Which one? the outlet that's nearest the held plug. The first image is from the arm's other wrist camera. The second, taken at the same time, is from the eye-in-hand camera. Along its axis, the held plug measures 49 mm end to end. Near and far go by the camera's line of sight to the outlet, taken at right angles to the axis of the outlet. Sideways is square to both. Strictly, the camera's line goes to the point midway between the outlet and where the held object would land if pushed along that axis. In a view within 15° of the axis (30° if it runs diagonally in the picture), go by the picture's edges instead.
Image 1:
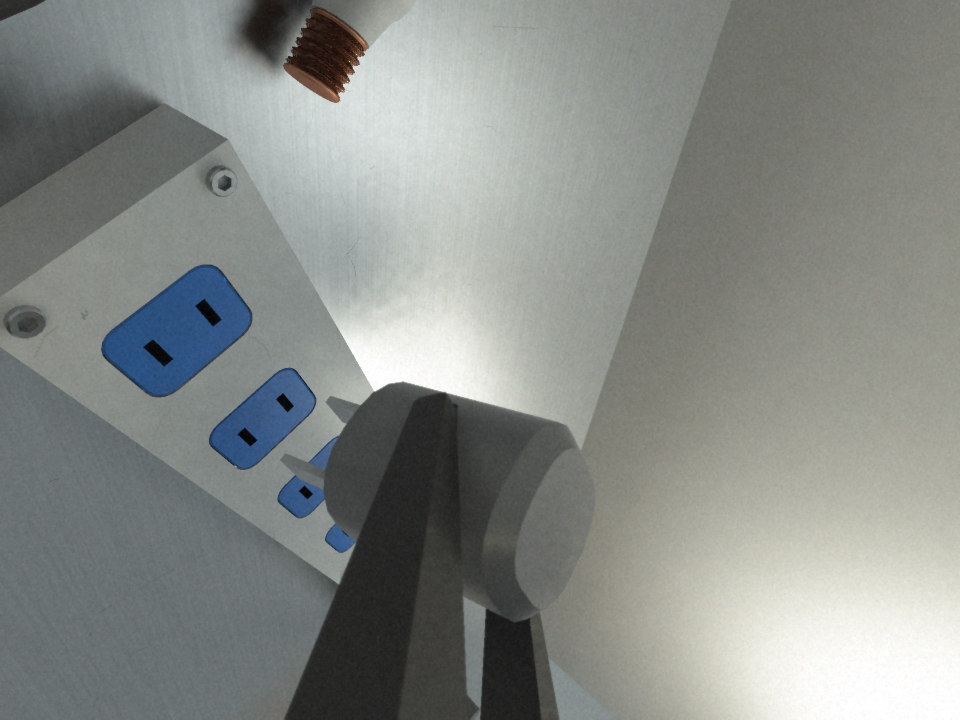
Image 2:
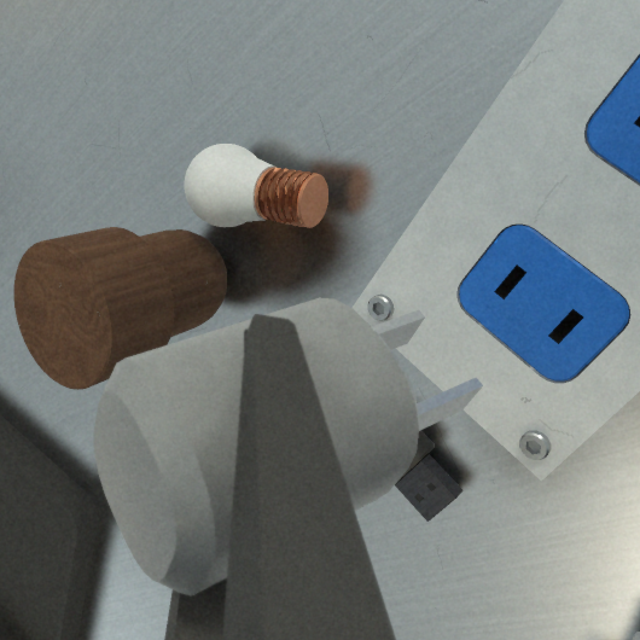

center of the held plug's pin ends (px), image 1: (314, 436)
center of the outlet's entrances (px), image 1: (184, 332)
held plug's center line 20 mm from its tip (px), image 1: (395, 467)
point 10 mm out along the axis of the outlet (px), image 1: (209, 355)
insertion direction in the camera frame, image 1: [-0.74, -0.48, 0.46]
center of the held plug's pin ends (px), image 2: (442, 358)
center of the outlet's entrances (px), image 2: (537, 304)
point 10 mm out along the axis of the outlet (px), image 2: (520, 317)
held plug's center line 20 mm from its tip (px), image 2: (336, 402)
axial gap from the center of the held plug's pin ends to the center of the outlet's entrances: 41 mm
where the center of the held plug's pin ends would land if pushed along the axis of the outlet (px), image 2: (532, 293)
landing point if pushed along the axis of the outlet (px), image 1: (194, 329)
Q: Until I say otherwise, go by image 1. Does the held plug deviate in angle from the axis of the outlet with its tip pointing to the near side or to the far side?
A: far side
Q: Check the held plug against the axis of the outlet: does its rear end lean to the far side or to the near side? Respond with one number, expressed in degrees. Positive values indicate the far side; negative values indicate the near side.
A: -13
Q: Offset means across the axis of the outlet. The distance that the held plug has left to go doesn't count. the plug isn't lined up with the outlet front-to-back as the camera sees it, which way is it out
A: back, away from the camera
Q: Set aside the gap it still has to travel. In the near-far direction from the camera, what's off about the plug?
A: It's too far from the camera.
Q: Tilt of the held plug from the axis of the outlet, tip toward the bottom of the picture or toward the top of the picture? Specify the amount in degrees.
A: 14° down
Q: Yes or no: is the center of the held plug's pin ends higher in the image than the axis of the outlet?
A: yes
